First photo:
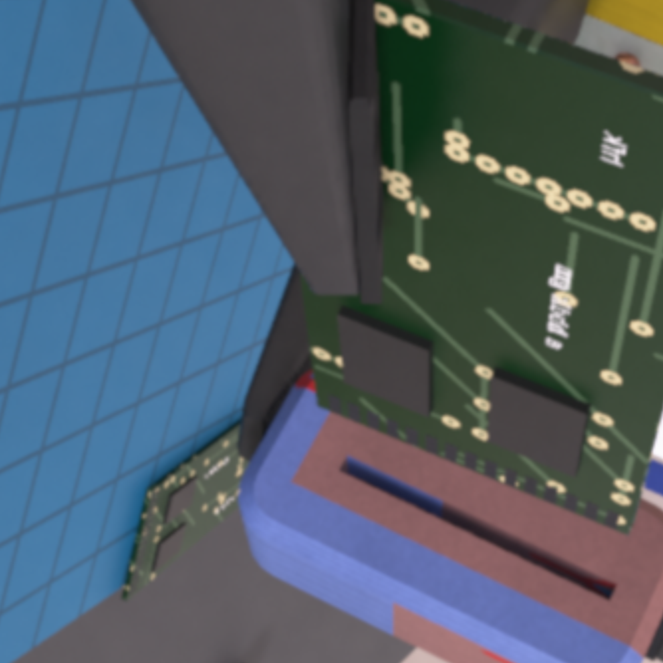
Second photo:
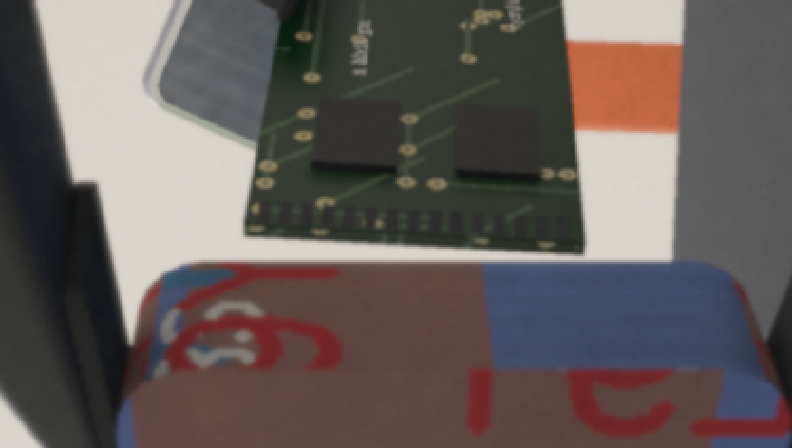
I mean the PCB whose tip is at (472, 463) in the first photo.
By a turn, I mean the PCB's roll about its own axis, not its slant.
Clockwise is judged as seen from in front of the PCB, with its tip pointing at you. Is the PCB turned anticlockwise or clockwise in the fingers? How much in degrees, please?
25° anticlockwise
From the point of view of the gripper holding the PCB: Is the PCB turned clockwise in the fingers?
Yes
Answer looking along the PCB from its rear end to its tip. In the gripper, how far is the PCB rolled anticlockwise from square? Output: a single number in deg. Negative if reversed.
-25
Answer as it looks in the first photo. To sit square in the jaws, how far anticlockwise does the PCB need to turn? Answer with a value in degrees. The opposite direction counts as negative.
25
